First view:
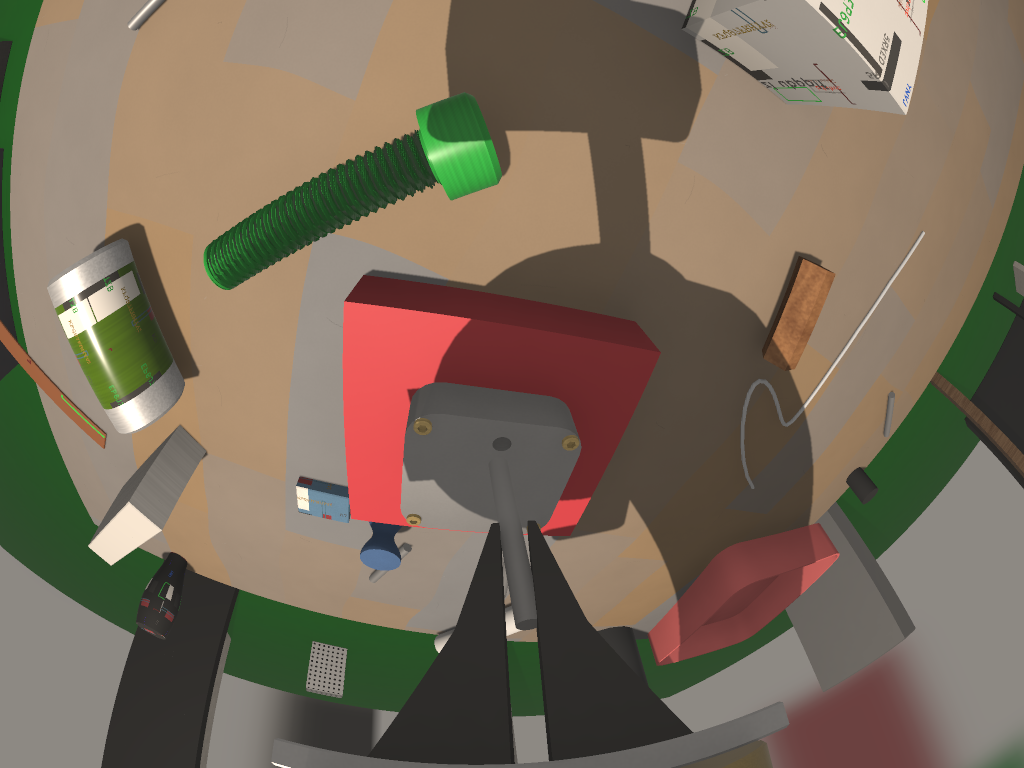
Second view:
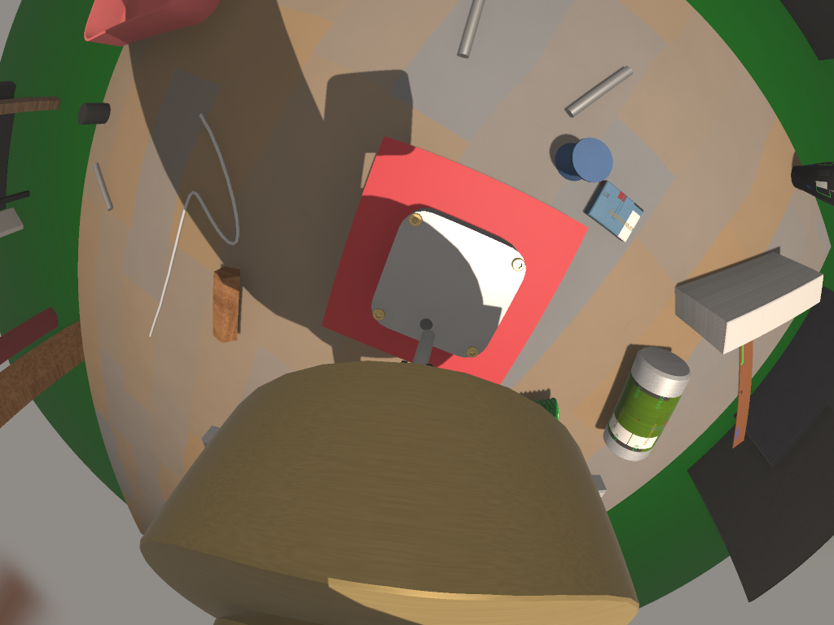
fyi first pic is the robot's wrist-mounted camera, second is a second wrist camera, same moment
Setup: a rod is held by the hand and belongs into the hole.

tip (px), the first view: [498, 464]
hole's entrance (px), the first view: [501, 444]
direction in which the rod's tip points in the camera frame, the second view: [0.17, -0.42, 0.89]
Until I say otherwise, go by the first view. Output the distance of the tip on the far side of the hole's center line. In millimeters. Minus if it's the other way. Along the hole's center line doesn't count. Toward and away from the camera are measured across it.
-1
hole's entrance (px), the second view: [426, 324]
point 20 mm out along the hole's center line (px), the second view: [422, 344]
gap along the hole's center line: 10 mm
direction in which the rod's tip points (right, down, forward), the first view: [-0.15, -0.52, 0.84]
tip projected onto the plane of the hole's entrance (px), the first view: [496, 443]
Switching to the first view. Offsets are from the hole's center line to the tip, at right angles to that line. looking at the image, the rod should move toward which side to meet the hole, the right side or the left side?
the right side
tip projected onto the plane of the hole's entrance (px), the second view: [429, 326]
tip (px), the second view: [428, 335]
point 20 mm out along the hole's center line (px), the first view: [507, 489]
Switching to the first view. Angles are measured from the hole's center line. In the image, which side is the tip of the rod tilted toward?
Left
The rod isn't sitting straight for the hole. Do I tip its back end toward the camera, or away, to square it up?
Away
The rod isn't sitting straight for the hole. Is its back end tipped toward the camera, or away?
Toward
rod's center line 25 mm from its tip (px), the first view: [509, 527]
